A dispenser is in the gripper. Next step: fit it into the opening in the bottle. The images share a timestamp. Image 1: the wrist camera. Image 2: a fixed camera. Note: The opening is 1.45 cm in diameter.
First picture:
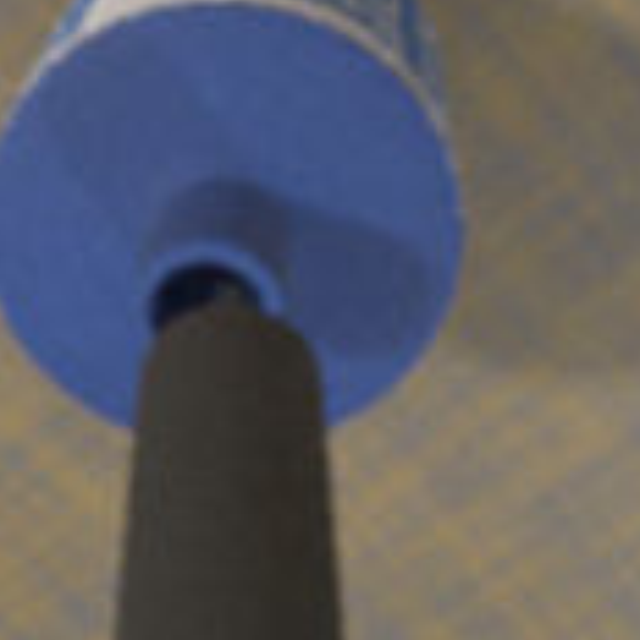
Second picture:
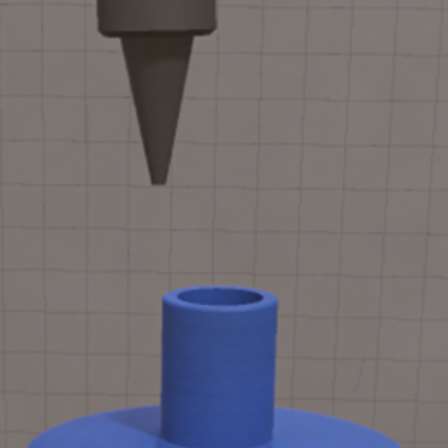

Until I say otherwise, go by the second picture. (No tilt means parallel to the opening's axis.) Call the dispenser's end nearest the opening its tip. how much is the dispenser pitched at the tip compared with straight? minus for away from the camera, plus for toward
+3°

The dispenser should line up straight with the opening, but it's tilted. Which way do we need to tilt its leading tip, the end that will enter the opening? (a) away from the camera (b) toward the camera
a

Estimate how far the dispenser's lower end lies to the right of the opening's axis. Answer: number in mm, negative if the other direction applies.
-10.4

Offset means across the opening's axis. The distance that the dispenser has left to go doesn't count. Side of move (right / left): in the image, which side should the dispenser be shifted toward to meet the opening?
Right

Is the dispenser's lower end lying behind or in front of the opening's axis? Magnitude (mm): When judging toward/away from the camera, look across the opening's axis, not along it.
in front, 5.4 mm

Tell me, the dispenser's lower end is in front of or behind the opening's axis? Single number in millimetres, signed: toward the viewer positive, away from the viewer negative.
5.4

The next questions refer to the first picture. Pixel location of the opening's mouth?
(206, 314)

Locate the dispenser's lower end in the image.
(230, 293)

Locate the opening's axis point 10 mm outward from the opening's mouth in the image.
(200, 348)

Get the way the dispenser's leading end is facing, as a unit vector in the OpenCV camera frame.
[0.01, -0.55, 0.84]

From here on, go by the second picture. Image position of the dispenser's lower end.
(158, 184)

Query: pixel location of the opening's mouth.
(220, 296)

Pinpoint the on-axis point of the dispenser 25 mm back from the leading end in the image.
(156, 20)

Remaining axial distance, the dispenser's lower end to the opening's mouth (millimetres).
19.0 mm

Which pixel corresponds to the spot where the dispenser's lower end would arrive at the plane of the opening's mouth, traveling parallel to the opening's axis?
(157, 302)

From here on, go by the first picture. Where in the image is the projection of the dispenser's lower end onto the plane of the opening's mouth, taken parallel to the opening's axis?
(240, 232)

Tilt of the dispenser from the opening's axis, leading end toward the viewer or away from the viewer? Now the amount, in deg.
toward, 1°

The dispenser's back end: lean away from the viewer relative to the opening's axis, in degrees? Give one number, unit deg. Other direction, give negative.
1
